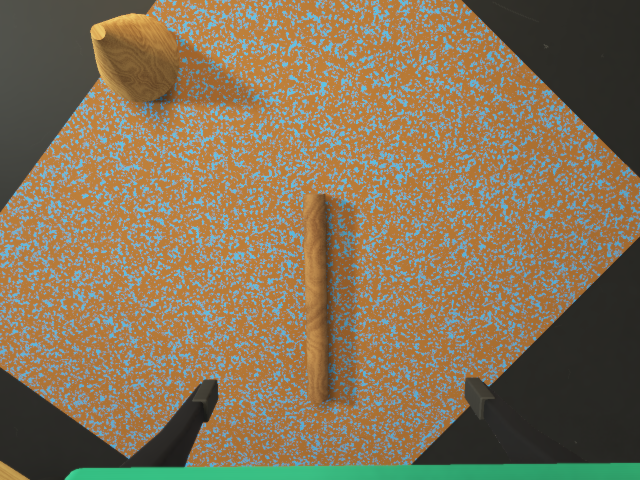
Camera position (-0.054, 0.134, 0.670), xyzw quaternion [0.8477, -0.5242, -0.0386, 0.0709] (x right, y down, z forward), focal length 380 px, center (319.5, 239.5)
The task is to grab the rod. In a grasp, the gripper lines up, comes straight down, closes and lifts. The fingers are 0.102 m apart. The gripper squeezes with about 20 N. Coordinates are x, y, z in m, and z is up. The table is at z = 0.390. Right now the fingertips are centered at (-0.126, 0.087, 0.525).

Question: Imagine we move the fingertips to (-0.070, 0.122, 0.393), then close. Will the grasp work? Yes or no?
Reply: Yes

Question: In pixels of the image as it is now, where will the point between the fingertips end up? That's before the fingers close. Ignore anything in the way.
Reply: (321, 206)

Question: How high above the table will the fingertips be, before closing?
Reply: 0.003 m

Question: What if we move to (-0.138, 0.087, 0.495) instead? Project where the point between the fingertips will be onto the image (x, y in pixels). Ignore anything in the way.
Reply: (326, 376)

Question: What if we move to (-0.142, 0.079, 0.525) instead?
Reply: (339, 426)

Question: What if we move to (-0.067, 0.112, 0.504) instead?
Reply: (348, 229)

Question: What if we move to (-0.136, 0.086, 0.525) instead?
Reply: (331, 408)

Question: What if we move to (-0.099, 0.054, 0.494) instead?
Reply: (421, 335)
